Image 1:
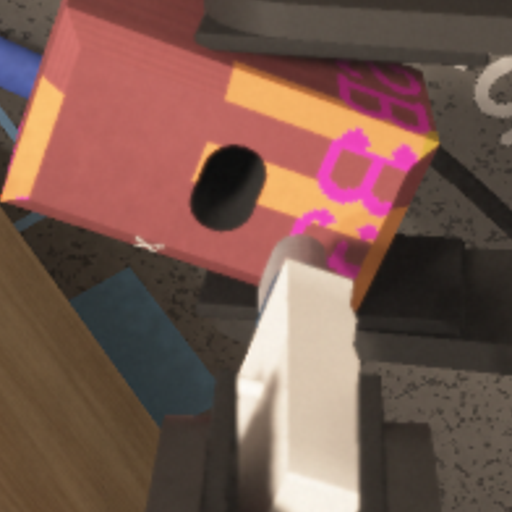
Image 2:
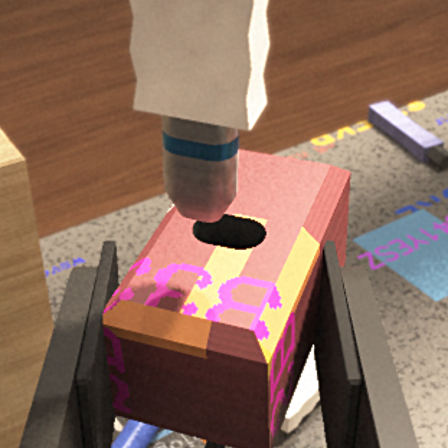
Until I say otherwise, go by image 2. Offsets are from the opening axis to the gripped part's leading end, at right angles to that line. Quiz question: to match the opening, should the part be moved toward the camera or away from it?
Away from it
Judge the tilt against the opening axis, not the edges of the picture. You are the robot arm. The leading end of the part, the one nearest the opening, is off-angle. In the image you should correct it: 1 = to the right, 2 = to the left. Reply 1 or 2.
1
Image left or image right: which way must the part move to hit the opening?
Image right
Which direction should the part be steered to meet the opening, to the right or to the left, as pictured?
It should be steered to the right.
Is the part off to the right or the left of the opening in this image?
The left
